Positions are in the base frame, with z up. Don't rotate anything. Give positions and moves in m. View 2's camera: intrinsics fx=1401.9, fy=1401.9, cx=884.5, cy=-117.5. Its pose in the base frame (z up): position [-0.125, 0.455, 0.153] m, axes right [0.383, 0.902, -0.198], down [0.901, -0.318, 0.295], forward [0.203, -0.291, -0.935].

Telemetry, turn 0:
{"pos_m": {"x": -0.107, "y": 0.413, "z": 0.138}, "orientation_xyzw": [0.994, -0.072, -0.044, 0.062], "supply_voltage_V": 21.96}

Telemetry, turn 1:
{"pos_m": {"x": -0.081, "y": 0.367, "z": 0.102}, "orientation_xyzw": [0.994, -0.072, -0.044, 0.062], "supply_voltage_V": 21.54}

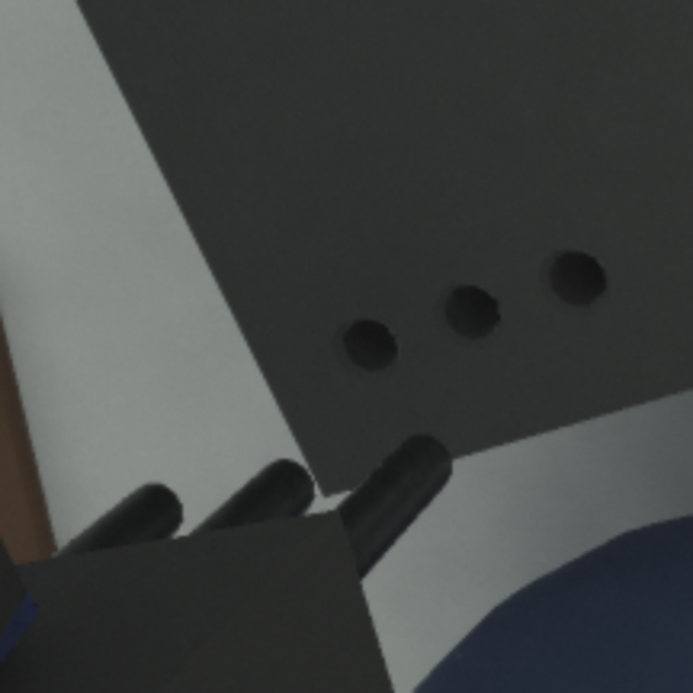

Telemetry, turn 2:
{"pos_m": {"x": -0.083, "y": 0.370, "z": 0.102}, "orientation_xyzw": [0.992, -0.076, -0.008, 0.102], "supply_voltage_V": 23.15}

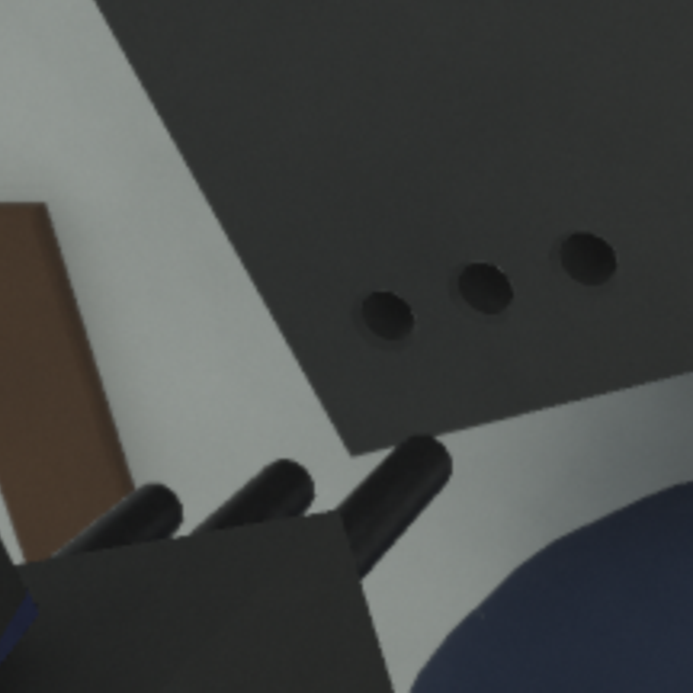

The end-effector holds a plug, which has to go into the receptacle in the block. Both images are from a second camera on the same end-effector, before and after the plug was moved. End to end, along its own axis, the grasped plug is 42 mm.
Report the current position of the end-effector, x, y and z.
{"x": -0.083, "y": 0.370, "z": 0.102}

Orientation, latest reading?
[0.992, -0.076, -0.008, 0.102]

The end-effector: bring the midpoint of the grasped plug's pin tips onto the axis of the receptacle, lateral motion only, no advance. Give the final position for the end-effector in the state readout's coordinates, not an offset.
{"x": -0.081, "y": 0.371, "z": 0.102}
